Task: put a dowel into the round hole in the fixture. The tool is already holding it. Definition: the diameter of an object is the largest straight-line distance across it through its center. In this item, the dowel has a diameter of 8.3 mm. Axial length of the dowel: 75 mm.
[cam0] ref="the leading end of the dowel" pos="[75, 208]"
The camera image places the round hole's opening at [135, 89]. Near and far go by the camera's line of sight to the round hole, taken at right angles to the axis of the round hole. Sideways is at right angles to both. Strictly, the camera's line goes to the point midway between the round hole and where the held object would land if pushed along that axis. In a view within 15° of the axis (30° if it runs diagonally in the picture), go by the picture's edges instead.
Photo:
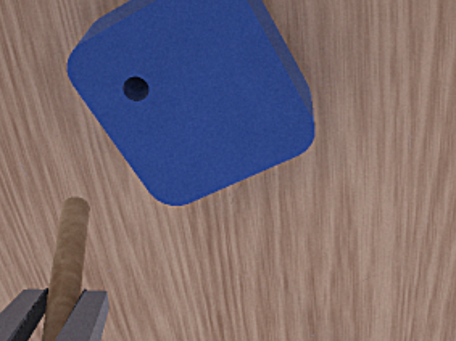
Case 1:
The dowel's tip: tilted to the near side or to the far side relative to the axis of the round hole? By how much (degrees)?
0°
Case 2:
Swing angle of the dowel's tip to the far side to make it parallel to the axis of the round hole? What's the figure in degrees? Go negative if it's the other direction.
0
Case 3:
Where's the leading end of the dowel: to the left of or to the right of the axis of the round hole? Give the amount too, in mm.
left, 2 mm
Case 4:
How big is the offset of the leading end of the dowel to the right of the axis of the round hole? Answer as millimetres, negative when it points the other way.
-2
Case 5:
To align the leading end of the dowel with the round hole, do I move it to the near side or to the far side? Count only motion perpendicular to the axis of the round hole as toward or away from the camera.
near side
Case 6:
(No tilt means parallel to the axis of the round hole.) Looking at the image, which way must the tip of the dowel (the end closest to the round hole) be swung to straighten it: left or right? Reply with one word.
right
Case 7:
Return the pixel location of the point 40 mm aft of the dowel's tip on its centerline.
[62, 309]
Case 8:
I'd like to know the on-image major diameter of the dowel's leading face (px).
28 px
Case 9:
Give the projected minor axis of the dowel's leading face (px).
22 px
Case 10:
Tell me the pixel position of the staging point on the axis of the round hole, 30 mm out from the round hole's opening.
[119, 125]
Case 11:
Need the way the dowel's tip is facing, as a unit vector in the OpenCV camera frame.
[-0.10, -0.66, 0.75]
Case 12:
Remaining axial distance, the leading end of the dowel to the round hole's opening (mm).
68 mm
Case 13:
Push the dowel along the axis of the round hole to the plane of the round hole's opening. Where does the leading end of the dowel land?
[121, 106]
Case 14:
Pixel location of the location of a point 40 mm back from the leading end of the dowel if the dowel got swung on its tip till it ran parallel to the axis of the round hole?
[37, 300]
